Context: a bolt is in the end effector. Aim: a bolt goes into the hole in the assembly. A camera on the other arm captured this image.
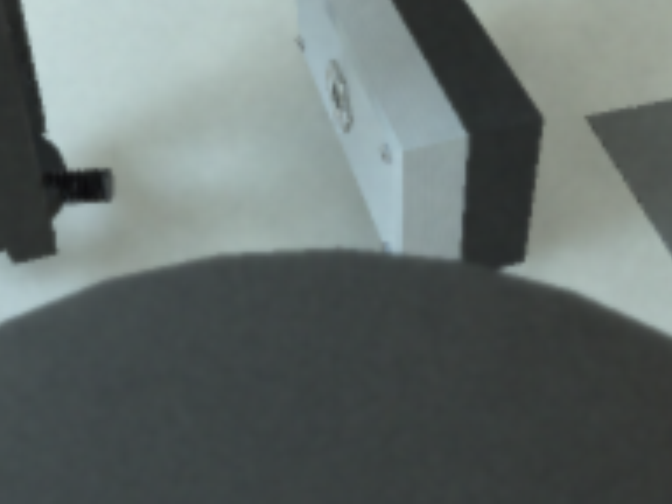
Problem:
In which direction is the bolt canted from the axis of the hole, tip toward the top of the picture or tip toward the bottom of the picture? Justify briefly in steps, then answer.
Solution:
Tip at [109, 185]
10 mm back along its center line: [74, 186]
If it were straight, that would be at [73, 193]
The difference has a component of 6.4 px toward the top of the picture
At about 3.65 px/mm, that's 6.4 / 3.65 = 1.8 mm
Its tail end leans asin(1.8 / 10) = 10° that way, so its tip points toward the bottom of the picture
So: down
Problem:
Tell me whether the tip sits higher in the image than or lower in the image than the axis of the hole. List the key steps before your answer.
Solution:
Tip at [109, 185], hole at [335, 97]
Gap along the axis ≈ 66.1 mm
Pushed straight in, it lands at [340, 131]
Its miss has a component of 34.7 px toward the bottom of the picture
Scale that way ≈ 3.52 px/mm
Offset = 34.7 / 3.52 = 9.9 mm
So: lower
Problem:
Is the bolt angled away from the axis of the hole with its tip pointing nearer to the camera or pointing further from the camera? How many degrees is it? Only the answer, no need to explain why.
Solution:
11 degrees nearer
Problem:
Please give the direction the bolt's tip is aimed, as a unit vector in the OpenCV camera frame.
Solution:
[1.00, -0.05, -0.04]
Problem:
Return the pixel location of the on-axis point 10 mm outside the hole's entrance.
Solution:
[300, 105]
